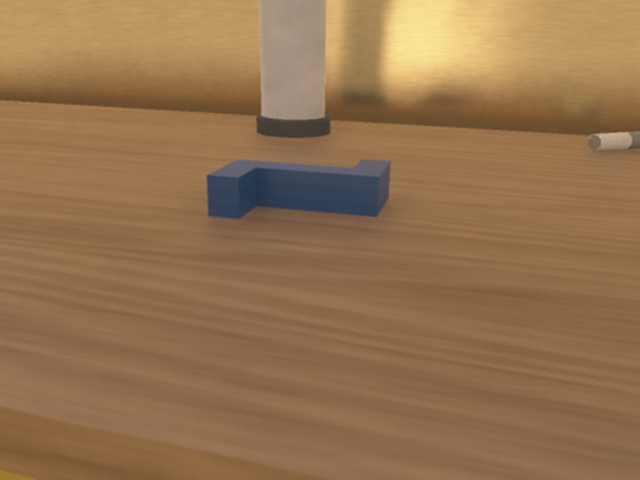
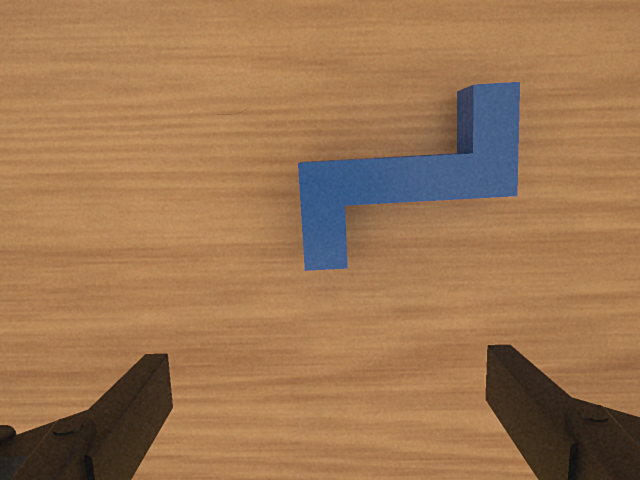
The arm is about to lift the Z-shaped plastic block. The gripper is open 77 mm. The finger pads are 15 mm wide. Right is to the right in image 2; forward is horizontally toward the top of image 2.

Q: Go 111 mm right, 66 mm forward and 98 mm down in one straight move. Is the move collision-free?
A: Yes
